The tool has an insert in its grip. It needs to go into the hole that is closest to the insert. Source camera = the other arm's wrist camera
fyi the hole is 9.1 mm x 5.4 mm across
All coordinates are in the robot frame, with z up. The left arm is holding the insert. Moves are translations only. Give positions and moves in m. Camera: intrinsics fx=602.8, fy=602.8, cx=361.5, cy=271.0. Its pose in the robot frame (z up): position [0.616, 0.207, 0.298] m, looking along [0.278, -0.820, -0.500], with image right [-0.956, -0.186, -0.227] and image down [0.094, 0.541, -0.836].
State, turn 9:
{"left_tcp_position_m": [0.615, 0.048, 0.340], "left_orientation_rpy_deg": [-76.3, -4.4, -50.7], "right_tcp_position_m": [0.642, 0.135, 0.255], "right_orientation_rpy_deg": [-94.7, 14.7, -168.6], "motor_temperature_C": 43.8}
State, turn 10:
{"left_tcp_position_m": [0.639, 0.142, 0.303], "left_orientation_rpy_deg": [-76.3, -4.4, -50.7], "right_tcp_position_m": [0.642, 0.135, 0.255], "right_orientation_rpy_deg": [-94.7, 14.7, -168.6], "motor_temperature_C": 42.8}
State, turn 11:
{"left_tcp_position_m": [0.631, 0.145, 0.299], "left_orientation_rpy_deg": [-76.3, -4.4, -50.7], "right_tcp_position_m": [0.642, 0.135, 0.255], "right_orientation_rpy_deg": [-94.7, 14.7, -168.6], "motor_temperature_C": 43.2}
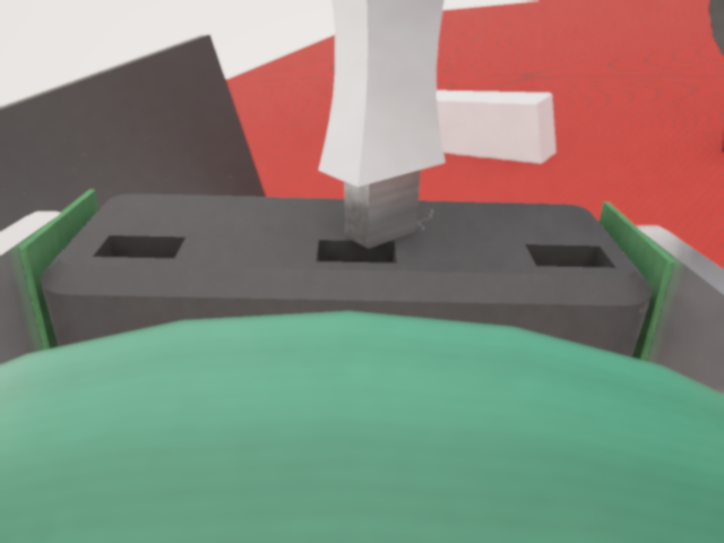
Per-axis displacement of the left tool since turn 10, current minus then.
[-0.008, 0.003, -0.004]
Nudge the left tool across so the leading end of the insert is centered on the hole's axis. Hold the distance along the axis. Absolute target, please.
[0.633, 0.149, 0.300]
